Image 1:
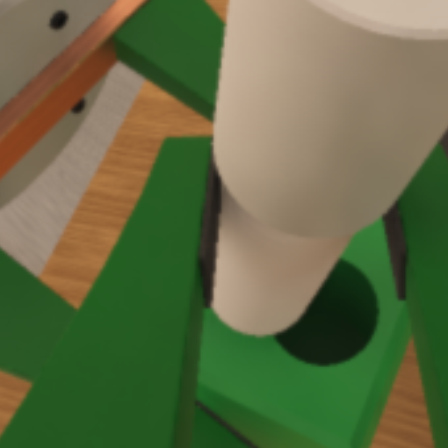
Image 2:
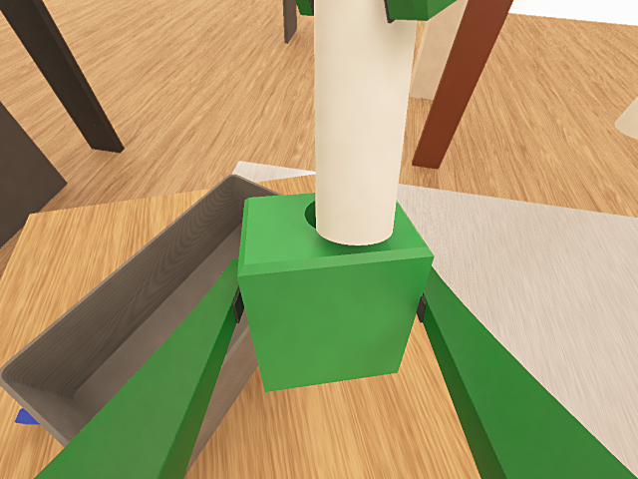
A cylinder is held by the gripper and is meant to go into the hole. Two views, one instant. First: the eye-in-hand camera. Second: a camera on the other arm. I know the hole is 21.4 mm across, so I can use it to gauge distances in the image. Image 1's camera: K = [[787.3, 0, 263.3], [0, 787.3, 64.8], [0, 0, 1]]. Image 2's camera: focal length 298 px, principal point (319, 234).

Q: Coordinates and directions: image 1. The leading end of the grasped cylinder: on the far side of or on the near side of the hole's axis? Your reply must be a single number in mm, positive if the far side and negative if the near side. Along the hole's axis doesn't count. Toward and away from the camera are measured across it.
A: +5
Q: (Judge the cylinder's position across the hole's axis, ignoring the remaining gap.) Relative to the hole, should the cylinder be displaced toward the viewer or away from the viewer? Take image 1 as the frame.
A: Toward the viewer
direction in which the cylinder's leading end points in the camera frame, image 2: [0.00, 0.90, 0.44]
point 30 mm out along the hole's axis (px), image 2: (344, 111)
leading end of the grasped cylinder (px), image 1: (258, 280)
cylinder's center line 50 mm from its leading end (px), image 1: (296, 182)
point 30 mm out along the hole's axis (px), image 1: (322, 242)
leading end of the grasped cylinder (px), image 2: (353, 227)
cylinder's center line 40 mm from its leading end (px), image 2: (363, 53)
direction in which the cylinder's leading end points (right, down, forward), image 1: [-0.11, 0.50, 0.86]
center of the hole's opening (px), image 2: (339, 213)
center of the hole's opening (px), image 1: (322, 308)
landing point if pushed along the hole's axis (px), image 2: (352, 238)
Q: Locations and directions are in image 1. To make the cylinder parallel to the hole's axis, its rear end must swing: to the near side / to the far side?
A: far side
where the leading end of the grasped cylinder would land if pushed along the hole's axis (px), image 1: (260, 287)
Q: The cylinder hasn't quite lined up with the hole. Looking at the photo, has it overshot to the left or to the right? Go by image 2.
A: It has overshot to the right.
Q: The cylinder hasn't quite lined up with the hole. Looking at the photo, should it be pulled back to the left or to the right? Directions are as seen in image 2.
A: It should be pulled back to the left.
